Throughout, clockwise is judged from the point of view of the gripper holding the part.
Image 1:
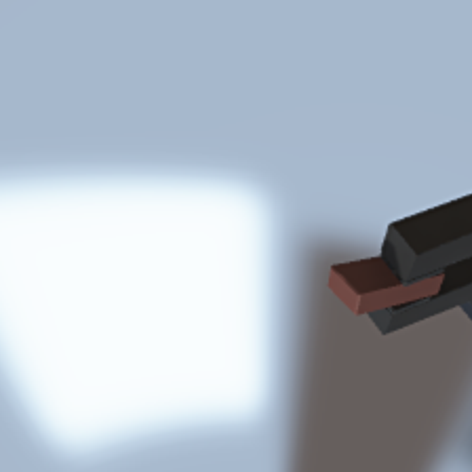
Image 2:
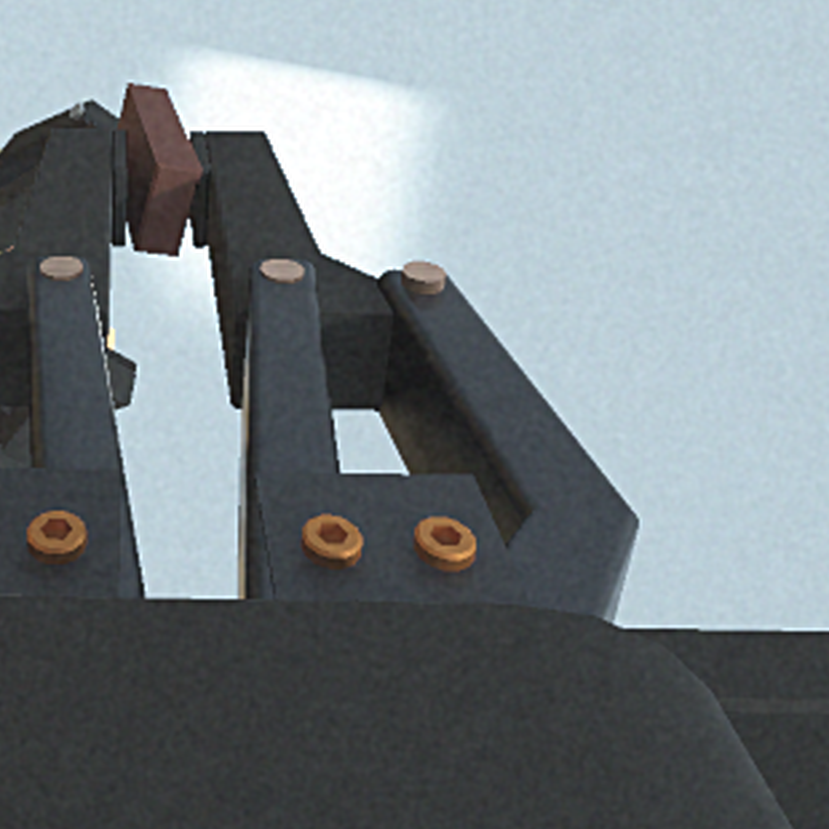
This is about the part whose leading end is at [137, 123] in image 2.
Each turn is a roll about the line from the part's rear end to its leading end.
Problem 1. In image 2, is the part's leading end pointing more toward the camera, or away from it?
Away
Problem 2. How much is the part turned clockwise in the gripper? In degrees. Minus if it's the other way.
12
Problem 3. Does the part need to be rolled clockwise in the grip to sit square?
No
